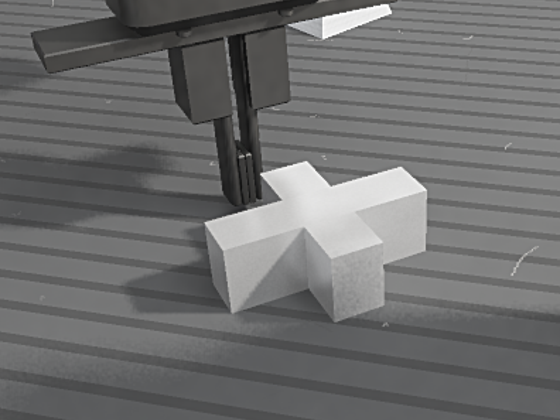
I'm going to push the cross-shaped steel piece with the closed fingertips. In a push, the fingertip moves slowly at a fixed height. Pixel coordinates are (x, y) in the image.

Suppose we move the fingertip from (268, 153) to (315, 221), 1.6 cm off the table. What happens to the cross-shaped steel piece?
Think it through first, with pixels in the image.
In the image, it goes mostly down.
The center of mass is at (319, 237). Projected to the push's height, it's at (319, 228).
The push's line passes through the center of mass.
Pushing down, through the center of mass, slides it with almost no turn.
Answer: It slides along with almost no turn.
